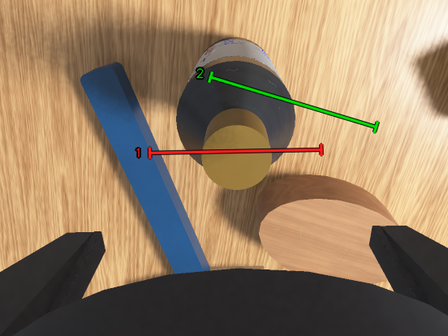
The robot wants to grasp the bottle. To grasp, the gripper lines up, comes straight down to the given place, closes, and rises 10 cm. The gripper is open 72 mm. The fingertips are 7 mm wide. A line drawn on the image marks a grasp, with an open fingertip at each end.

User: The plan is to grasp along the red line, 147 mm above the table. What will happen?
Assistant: It's held firmly, and lifts cleanly.
